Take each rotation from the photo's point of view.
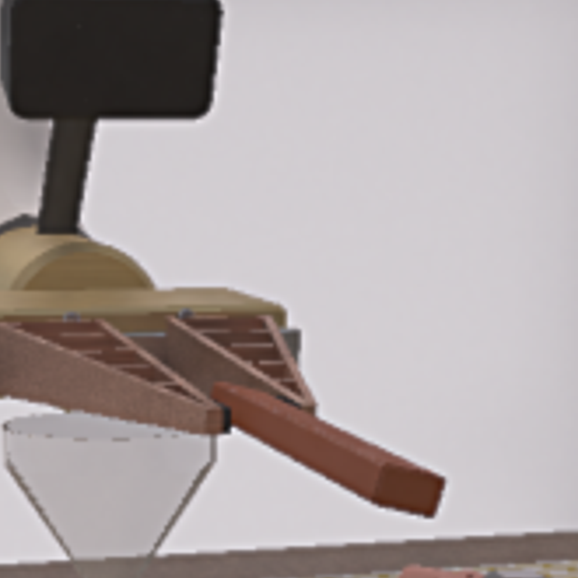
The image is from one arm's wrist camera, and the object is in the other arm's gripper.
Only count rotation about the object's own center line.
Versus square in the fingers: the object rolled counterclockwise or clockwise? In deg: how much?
Clockwise, 15°
